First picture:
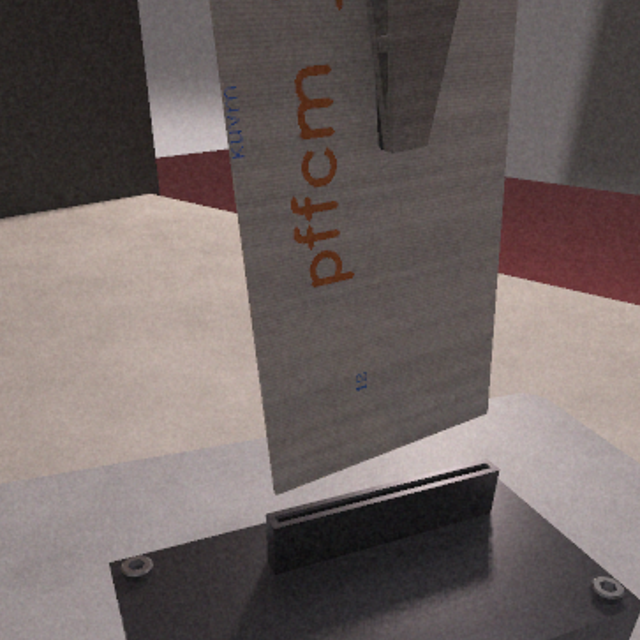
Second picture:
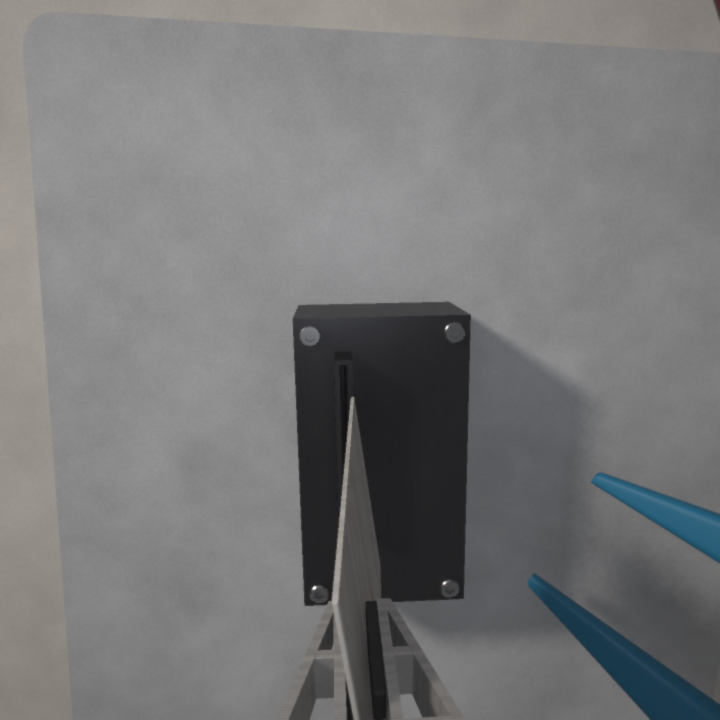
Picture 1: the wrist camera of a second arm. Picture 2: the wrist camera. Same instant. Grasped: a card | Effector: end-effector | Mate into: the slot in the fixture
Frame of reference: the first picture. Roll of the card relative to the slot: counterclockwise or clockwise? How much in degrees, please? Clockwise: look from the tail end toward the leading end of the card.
7.4° counterclockwise
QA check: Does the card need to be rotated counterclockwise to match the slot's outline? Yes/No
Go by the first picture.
No
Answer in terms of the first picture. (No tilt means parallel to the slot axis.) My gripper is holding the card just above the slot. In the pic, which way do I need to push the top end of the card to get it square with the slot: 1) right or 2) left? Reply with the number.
1
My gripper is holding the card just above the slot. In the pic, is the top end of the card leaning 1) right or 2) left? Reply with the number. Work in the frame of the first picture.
2
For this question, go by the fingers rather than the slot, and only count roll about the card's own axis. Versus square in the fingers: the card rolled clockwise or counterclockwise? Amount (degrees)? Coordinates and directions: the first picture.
7.5° counterclockwise
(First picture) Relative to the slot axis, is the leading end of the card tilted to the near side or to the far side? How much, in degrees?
1.2° to the near side
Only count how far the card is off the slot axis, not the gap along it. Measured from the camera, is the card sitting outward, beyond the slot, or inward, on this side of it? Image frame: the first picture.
Inward
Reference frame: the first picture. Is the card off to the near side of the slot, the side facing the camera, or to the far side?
near
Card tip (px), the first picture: (389, 450)
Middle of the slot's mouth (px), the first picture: (389, 490)
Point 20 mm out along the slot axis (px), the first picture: (396, 414)
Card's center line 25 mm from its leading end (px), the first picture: (387, 336)
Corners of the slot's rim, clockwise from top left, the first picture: (281, 516), (481, 465), (485, 468), (283, 520)
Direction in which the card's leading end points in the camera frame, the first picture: [0.07, 0.85, 0.52]
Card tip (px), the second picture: (366, 483)
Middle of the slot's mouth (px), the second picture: (345, 451)
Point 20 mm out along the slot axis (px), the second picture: (347, 477)
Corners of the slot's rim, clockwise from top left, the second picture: (341, 369), (346, 369), (349, 528), (345, 529)
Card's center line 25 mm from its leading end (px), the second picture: (365, 531)
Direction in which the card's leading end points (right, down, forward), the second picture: [0.01, -0.28, 0.96]
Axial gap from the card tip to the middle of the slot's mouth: 15.1 mm
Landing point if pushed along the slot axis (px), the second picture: (363, 464)
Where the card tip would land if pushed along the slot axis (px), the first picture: (384, 508)
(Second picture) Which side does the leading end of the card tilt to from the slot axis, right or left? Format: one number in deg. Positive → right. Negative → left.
4.1
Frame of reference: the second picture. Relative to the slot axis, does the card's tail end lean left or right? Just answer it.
Left
